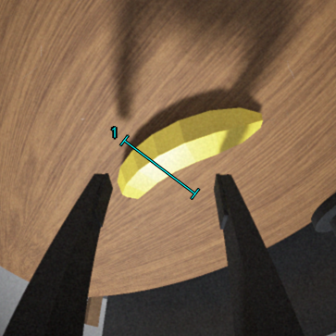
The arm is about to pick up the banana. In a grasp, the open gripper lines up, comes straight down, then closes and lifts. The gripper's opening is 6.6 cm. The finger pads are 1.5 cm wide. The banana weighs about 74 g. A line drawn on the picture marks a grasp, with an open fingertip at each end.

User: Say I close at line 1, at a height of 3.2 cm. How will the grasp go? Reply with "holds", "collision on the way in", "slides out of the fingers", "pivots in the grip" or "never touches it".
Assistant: never touches it
